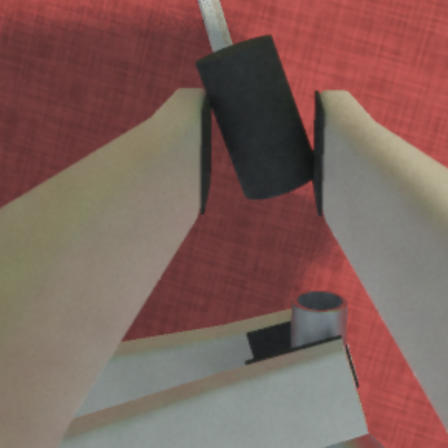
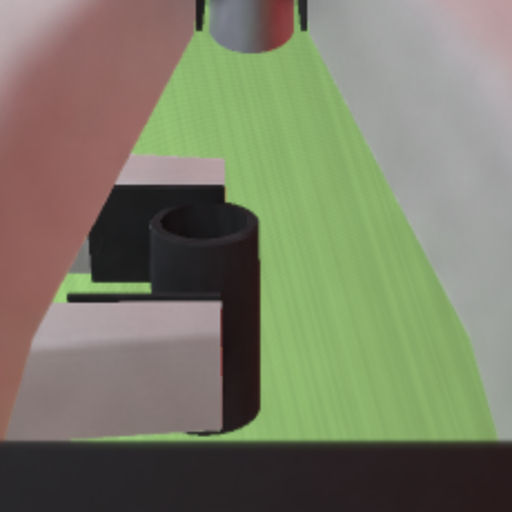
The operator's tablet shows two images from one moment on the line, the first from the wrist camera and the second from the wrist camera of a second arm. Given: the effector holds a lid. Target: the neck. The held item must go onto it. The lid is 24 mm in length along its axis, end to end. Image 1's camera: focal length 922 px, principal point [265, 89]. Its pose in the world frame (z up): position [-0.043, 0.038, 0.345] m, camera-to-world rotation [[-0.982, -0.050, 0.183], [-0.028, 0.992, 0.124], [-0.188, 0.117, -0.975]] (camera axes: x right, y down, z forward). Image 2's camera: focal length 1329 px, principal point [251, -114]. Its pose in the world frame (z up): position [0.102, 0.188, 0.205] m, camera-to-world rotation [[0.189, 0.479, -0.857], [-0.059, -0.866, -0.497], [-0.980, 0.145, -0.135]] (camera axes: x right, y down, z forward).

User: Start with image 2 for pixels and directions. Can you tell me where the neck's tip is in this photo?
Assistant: [251, 29]
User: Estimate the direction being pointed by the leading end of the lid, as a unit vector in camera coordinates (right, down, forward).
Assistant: [-0.01, -0.99, -0.15]
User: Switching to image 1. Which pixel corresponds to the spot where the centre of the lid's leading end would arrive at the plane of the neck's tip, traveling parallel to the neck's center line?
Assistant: [279, 313]
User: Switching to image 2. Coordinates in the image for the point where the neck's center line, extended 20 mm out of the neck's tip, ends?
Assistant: [251, 159]
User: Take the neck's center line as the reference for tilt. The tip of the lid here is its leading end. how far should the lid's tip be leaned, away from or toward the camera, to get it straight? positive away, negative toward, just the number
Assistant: -20°
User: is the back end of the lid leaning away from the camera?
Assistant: no
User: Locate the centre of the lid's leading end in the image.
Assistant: [204, 220]
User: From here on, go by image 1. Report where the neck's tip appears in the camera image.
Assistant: [319, 300]
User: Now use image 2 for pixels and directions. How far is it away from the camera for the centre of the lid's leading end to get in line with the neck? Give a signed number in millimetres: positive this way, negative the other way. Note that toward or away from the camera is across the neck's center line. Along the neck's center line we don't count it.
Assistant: 7.2
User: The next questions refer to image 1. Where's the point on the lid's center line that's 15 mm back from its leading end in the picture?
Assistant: [252, 101]
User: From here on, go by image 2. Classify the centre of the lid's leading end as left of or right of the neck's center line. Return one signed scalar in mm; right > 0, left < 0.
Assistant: -5.9
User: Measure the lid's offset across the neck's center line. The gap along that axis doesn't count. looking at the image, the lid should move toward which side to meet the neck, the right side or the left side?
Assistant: the right side
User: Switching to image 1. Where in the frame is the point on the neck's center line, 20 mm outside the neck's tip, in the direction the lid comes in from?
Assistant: [322, 193]
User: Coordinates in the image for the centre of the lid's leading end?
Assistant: [282, 183]
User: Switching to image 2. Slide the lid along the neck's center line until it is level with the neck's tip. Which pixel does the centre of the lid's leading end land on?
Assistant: [201, 66]
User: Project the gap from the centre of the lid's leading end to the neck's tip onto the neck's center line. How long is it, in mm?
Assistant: 23.3 mm
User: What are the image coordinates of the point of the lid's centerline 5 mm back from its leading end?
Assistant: [205, 259]
